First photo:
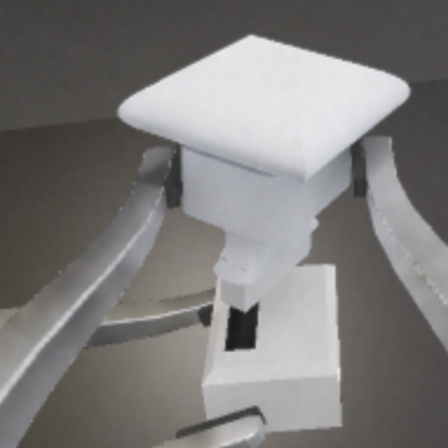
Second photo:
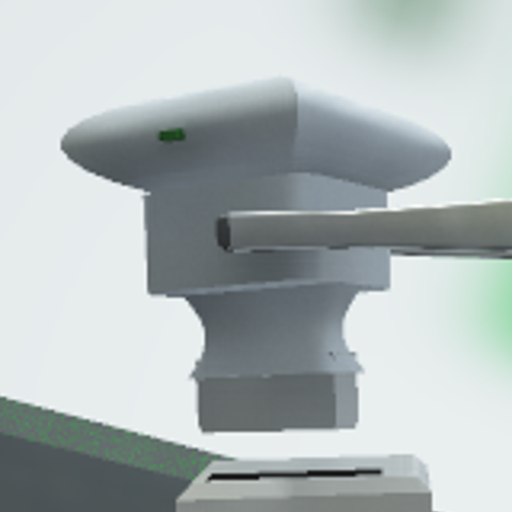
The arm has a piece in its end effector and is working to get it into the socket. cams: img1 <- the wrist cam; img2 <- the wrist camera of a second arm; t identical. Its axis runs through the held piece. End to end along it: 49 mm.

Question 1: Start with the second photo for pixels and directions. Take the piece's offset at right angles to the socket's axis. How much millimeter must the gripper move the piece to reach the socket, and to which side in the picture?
2.4 mm to the right
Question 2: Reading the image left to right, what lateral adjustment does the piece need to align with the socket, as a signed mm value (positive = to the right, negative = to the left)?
+2.4 mm
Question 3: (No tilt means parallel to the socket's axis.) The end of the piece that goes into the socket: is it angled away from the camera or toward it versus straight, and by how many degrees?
Toward the camera, 5°
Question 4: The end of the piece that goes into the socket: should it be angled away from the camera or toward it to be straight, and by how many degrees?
Away from the camera, 5°
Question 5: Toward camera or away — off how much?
5.7 mm away from the camera.
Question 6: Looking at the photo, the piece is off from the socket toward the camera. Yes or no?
No
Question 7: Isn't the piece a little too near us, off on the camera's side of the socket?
No
